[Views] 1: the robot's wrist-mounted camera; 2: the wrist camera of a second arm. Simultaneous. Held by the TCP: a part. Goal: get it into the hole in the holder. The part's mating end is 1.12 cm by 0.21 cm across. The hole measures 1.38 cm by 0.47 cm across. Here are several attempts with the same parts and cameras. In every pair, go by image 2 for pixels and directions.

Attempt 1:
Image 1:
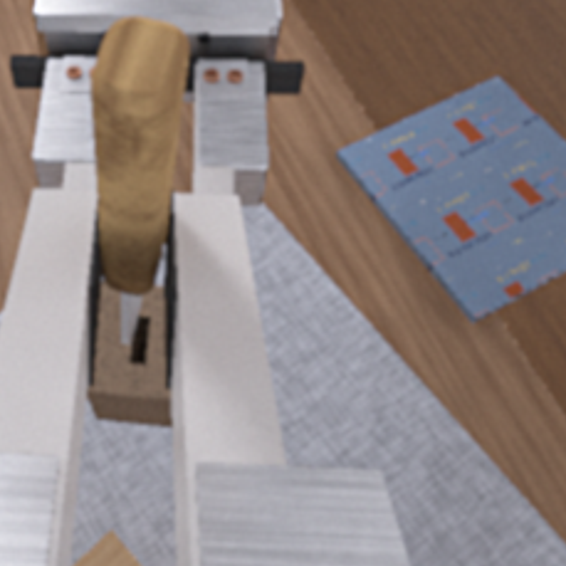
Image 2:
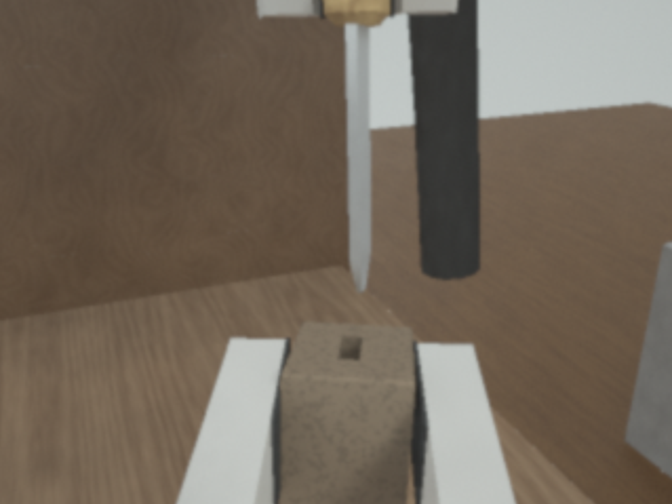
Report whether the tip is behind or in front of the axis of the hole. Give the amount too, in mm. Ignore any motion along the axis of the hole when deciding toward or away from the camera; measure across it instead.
1 mm behind

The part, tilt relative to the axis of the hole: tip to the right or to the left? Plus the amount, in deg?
3° right

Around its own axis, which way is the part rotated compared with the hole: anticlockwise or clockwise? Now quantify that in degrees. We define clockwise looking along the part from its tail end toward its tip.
9° clockwise
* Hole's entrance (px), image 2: x=350, y=347
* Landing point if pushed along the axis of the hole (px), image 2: x=359, y=345

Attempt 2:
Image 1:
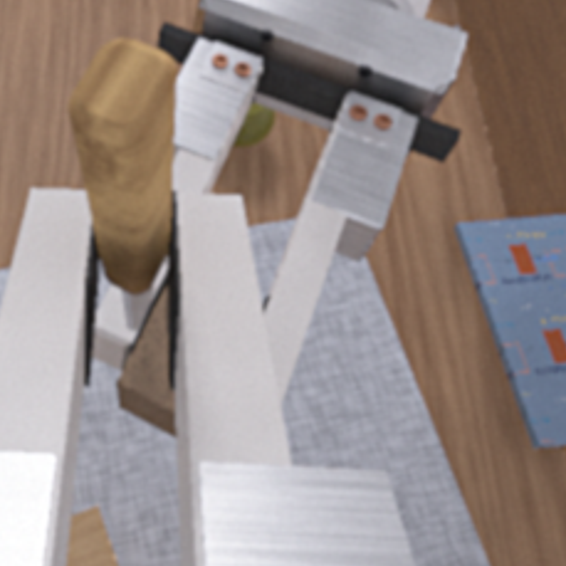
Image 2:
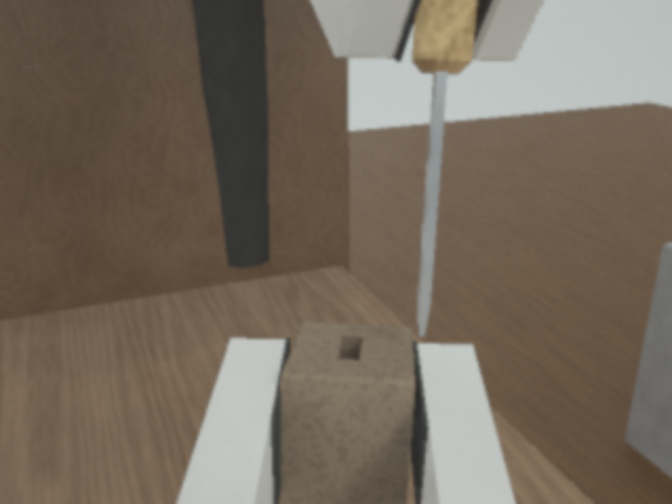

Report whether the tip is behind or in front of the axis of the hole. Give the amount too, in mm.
1 mm in front

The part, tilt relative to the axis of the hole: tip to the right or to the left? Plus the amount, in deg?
0°

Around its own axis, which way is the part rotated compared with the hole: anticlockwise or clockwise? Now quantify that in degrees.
0°
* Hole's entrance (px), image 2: x=350, y=347
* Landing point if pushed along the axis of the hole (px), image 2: x=420, y=353

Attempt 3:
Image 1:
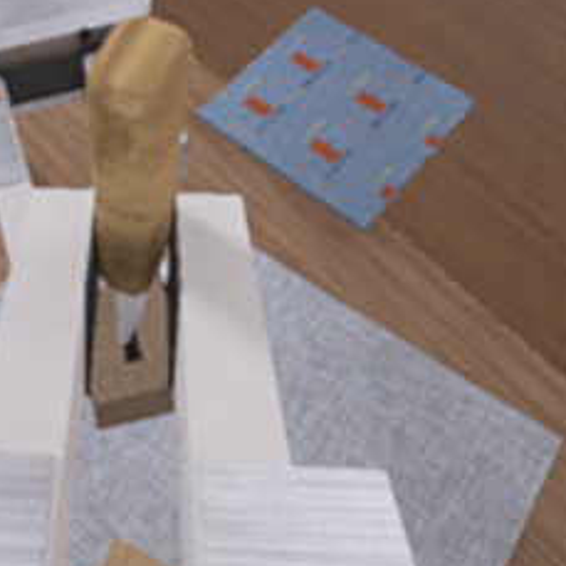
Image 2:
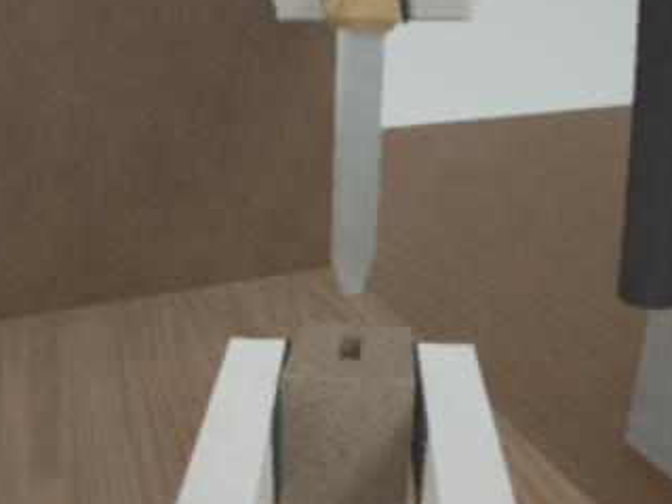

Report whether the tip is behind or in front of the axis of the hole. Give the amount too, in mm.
2 mm behind

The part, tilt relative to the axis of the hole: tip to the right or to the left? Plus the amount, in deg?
0°

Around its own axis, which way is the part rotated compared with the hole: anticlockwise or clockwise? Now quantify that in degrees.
40° clockwise
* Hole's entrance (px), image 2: x=350, y=347
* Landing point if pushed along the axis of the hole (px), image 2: x=350, y=345
